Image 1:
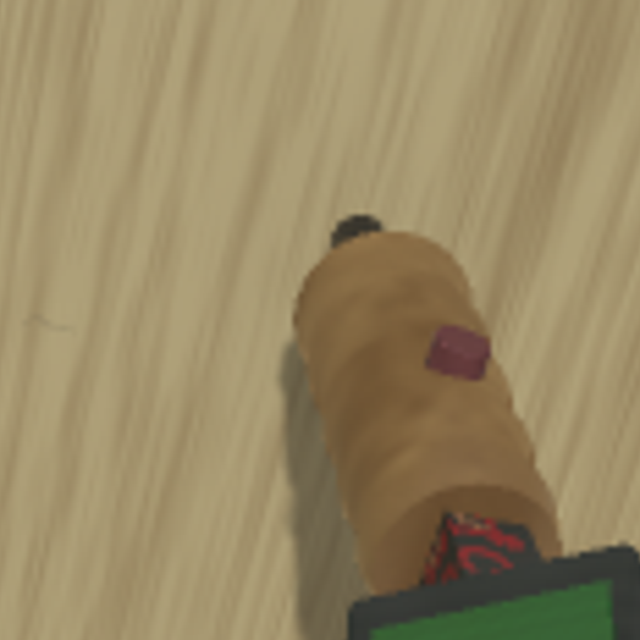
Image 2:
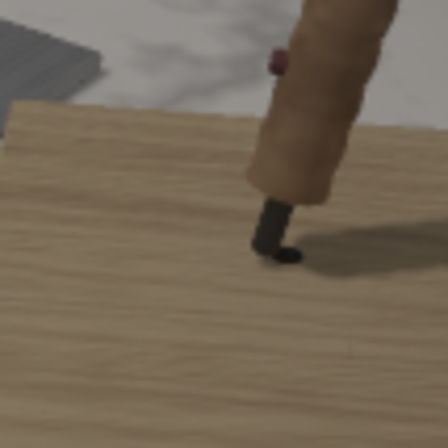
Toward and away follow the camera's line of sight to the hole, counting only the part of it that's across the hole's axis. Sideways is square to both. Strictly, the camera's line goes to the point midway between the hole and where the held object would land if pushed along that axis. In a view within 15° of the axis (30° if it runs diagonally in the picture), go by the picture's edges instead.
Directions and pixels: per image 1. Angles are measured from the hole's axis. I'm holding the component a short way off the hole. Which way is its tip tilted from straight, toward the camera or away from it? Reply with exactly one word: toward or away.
toward
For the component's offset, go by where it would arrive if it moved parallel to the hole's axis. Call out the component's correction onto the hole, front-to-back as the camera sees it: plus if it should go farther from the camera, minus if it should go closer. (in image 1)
+4 mm
